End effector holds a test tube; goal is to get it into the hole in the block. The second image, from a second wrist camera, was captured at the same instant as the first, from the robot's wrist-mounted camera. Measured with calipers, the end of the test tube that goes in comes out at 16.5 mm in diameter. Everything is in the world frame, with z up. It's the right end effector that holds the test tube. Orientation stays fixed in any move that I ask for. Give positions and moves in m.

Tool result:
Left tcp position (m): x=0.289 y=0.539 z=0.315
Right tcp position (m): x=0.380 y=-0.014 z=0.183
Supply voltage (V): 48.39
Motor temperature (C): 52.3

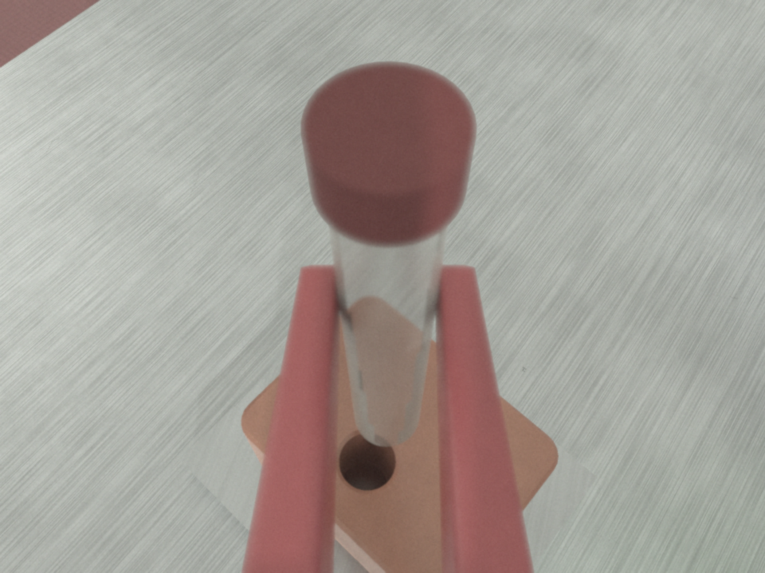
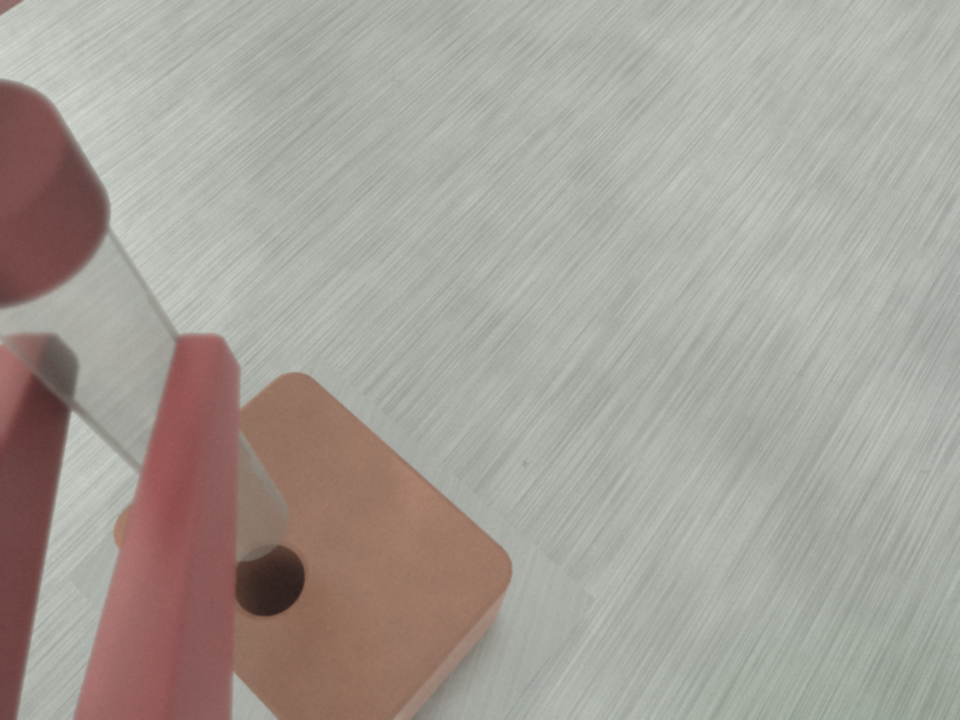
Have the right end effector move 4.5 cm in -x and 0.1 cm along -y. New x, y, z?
x=0.335 y=-0.015 z=0.183
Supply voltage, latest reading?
48.39 V
